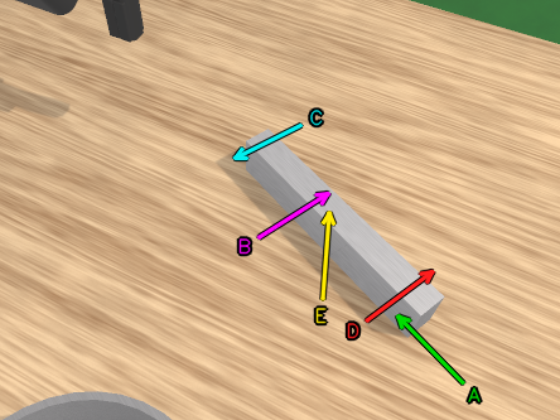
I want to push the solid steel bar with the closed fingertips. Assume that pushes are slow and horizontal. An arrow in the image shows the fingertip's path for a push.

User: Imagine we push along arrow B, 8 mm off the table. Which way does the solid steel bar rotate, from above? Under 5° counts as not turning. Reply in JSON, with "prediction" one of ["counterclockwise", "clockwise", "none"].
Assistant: {"prediction": "clockwise"}

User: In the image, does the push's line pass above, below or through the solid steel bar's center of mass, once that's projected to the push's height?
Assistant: Above it

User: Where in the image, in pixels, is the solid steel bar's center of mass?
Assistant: (332, 224)

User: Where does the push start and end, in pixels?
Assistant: From (259, 237) to (327, 193)
